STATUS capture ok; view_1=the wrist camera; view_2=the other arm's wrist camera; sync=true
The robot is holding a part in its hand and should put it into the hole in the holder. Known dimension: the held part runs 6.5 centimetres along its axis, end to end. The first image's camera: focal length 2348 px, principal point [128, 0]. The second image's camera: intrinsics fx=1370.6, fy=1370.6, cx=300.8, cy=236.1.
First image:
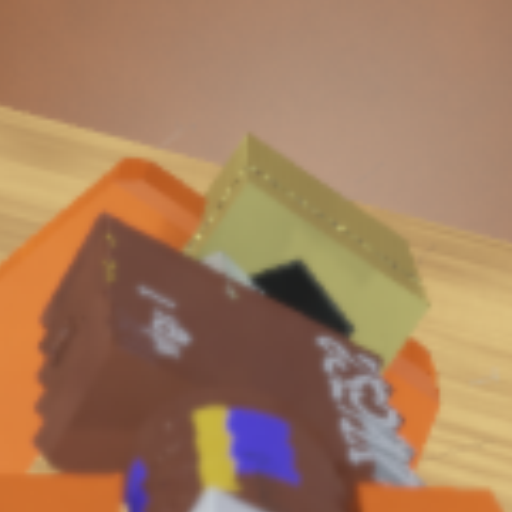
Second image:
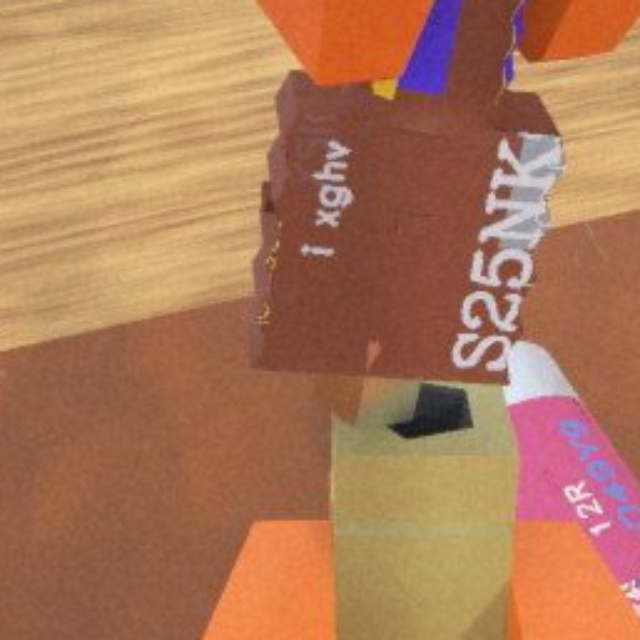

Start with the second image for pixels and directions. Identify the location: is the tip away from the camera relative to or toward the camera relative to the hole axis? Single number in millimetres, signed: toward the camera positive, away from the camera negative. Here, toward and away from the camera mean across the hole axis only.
1.6
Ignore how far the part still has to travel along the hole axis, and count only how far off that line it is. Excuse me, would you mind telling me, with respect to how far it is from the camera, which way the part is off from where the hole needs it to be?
Too near the camera
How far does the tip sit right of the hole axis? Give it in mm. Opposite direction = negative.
-4.4
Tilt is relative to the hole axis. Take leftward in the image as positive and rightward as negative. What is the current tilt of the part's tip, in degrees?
8°
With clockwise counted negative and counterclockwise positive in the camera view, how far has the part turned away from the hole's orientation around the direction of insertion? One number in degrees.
+5°
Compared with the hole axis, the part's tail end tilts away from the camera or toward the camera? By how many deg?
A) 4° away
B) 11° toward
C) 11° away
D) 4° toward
D
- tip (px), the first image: [207, 311]
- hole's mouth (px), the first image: [278, 330]
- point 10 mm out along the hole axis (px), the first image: [281, 368]
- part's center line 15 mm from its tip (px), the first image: [221, 404]
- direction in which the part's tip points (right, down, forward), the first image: [-0.02, -0.22, 0.98]
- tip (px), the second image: [364, 400]
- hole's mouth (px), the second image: [420, 408]
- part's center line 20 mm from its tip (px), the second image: [409, 172]
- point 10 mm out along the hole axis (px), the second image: [425, 295]
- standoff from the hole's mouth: 1.4 mm
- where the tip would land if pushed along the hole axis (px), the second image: [364, 416]
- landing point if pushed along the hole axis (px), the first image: [208, 306]
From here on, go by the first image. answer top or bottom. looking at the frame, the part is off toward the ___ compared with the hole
top
